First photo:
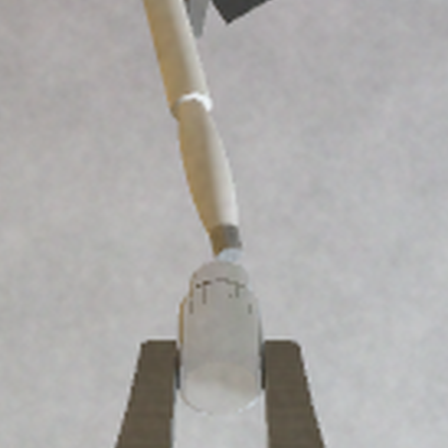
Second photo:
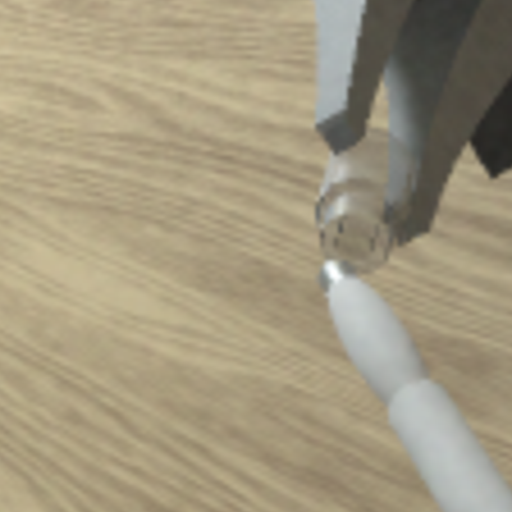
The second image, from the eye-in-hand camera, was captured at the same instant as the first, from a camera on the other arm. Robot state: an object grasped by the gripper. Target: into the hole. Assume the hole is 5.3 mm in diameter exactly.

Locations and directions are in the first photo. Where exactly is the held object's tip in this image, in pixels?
x=229, y=256

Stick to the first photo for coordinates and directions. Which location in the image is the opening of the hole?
x=220, y=285

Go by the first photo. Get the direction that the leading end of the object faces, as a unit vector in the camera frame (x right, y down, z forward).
[0.22, 0.83, -0.51]

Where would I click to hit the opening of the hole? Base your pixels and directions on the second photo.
x=355, y=244

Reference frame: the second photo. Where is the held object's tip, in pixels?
x=334, y=274

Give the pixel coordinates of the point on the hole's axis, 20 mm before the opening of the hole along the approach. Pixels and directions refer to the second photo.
x=338, y=323

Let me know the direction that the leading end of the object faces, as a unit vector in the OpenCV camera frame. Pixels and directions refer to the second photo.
[-0.37, -0.55, 0.75]

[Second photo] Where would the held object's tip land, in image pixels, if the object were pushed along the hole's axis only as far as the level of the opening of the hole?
x=342, y=239

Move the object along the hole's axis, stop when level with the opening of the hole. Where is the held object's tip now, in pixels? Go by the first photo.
x=229, y=290

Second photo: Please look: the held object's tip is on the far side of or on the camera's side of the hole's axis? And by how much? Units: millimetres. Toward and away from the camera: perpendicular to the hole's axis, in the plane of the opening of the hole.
0 mm

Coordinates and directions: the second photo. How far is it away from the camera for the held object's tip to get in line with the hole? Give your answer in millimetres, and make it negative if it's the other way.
0

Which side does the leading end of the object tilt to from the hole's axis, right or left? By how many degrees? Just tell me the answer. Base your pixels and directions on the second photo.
Left, 23°
